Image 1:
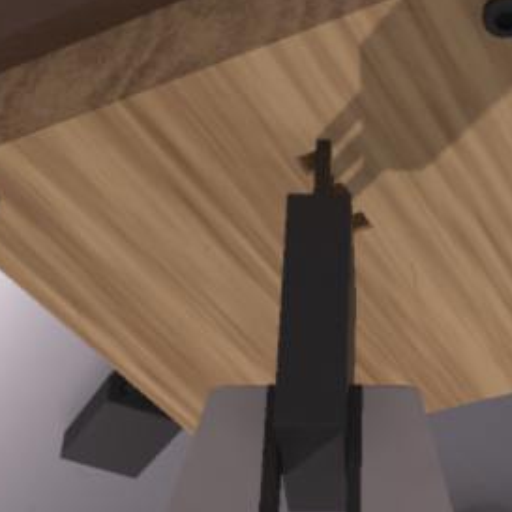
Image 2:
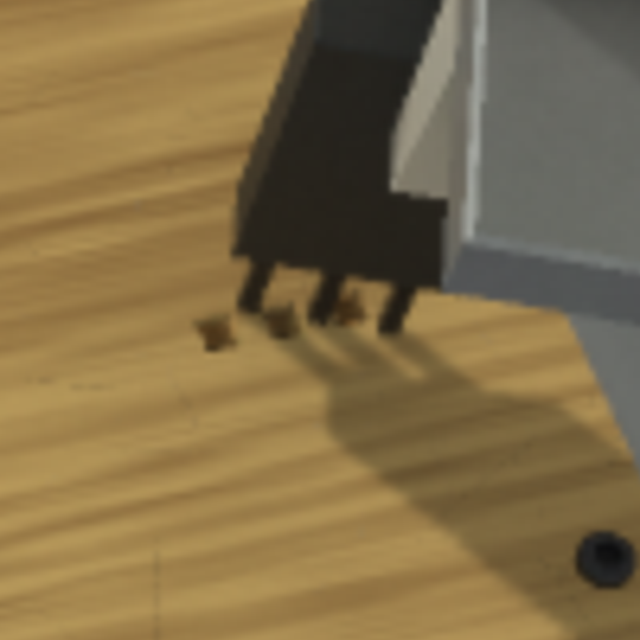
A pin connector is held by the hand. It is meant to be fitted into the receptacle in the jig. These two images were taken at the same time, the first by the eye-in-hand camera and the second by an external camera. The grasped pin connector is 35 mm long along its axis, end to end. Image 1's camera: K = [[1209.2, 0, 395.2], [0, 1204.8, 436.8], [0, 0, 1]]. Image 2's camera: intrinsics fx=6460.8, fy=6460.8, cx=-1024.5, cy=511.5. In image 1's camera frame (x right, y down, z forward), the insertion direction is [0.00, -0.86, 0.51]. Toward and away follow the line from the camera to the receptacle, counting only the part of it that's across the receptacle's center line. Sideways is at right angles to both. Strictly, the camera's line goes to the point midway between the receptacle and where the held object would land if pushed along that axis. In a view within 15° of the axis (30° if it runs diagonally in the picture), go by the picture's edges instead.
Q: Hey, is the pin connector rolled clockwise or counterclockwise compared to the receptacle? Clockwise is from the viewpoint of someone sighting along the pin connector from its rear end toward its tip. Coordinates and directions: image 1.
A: clockwise
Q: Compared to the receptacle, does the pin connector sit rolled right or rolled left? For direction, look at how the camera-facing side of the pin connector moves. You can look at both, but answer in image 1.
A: right
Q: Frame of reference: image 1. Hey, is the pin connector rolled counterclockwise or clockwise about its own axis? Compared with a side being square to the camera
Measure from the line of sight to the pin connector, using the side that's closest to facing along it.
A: counterclockwise
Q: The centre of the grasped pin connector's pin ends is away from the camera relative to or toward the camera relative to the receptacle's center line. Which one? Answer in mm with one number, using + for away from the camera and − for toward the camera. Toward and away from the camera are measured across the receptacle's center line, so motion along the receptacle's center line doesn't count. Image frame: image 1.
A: -2.2
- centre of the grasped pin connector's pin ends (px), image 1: [326, 179]
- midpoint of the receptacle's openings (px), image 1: [335, 193]
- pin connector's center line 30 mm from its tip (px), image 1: [316, 424]
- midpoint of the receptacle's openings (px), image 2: [284, 321]
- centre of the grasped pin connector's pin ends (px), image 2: [317, 315]
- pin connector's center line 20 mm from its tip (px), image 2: [383, 155]
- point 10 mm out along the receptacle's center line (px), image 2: [316, 242]
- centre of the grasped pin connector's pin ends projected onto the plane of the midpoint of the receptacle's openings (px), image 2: [316, 316]
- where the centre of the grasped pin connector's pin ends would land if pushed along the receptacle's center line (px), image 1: [326, 178]
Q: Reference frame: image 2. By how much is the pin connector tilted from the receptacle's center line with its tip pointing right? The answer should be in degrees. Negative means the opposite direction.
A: 0
